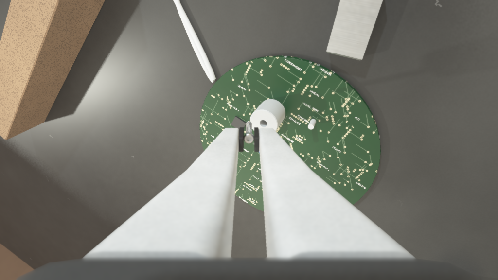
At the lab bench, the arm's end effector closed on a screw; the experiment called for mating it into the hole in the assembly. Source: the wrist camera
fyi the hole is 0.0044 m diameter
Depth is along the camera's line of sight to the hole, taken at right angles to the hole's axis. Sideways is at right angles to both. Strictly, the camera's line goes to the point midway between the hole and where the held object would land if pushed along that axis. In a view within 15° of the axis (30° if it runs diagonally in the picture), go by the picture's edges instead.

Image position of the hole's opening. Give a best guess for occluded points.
[263, 123]
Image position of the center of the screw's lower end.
[249, 123]
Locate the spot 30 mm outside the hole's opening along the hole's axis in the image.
[242, 150]
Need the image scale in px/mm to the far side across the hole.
1.5
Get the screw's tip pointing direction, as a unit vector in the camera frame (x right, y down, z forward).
[0.00, -0.34, 0.94]
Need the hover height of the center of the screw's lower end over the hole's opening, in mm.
10.0 mm
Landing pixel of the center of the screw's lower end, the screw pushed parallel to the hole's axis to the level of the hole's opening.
[255, 115]
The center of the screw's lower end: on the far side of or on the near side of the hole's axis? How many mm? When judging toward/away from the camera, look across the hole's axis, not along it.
near side, 0.8 mm
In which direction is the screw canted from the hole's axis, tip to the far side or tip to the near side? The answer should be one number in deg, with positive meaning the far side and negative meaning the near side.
+21.0
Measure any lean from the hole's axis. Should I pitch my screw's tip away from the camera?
No.
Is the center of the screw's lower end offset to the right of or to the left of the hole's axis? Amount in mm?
left, 6.1 mm
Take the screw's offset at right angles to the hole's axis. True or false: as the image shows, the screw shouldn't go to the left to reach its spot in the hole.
True
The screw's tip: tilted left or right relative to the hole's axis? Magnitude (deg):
left, 11.4 degrees
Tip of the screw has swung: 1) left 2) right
1
